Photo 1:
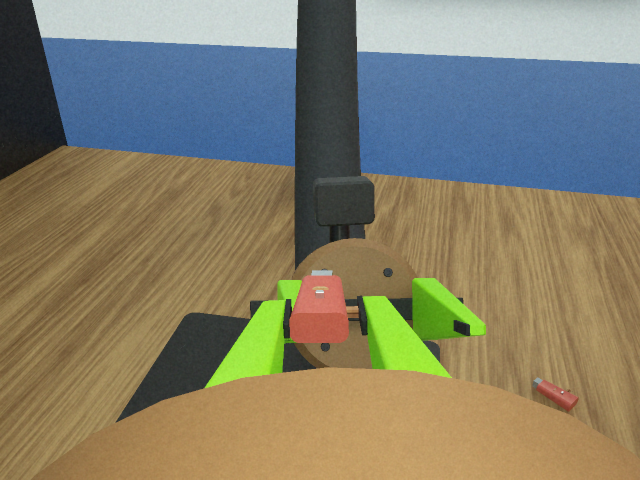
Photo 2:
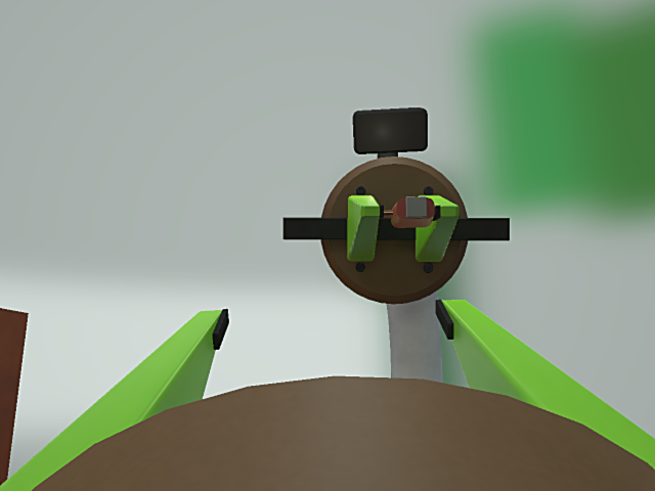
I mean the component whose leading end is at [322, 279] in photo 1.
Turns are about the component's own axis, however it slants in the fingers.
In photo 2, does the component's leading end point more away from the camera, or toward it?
Toward
